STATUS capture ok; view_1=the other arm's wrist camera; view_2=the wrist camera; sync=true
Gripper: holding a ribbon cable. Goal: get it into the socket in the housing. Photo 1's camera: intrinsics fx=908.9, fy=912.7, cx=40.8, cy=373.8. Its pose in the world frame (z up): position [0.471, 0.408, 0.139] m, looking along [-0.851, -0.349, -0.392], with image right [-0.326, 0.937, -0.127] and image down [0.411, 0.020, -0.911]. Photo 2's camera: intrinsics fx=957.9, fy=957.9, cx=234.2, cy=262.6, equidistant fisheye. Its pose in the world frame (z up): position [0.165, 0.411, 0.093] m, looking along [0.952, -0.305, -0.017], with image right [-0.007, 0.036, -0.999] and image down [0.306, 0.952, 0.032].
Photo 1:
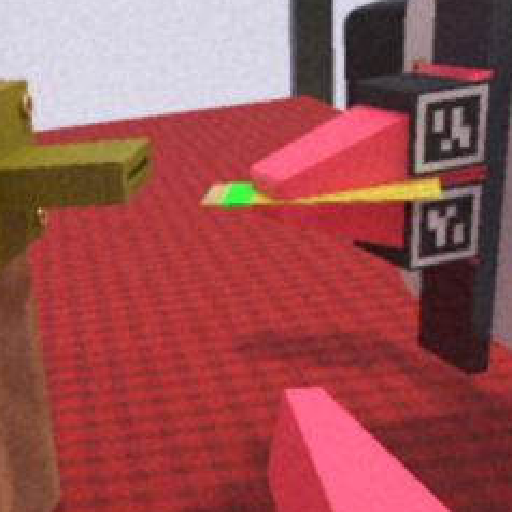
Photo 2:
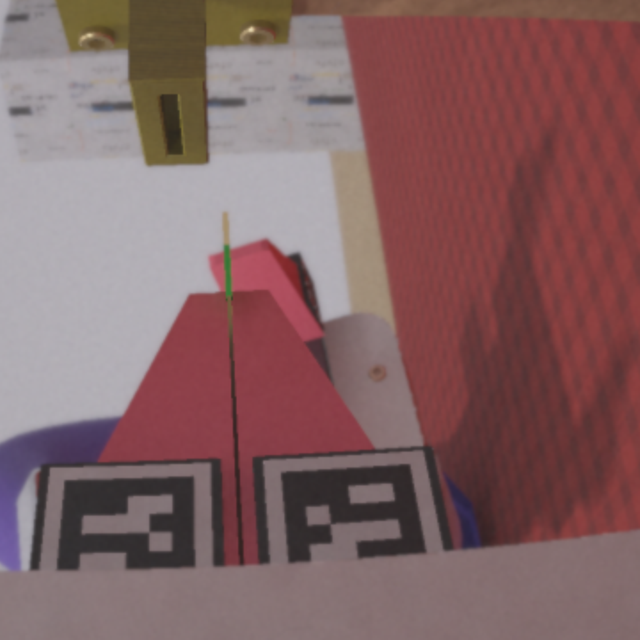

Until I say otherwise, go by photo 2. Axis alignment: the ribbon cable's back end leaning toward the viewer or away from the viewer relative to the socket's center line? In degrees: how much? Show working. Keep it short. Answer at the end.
If it were straight, the ribbon cable would be seen about 71° from end-on
It's seen about 71° from end-on
Its back end leans 71 - 71 = 0°
So: 0 deg
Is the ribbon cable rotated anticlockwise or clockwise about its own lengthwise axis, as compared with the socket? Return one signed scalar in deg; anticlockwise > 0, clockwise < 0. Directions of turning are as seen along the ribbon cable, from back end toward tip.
1
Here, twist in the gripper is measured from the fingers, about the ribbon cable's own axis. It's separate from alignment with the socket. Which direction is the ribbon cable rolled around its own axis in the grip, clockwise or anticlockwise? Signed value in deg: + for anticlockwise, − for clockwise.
0
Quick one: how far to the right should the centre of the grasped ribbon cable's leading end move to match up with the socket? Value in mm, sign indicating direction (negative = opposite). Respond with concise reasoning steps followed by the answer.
Tip at (226, 235), socket at (172, 128)
Gap along the axis ≈ 14.7 mm
Pushed straight in, it lands at (222, 127)
Its miss has a component of 50.0 px to the right
Scale that way ≈ 7.81 px/mm
Offset = 50.0 / 7.81 = 6.4 mm
So: -6.4
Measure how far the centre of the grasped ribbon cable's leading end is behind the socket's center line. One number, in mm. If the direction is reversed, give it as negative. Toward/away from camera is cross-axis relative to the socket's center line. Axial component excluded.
0.0
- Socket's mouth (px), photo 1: (138, 170)
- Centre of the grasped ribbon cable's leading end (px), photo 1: (207, 196)
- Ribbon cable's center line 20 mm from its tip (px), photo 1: (303, 192)
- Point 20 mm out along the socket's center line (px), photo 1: (230, 164)
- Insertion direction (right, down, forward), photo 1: [-0.94, -0.02, 0.35]
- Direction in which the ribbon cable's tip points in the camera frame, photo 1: [-0.94, -0.03, 0.35]
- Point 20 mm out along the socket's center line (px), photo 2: (174, 277)
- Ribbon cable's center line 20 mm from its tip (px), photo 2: (233, 396)
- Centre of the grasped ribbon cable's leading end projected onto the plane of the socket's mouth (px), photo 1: (140, 199)
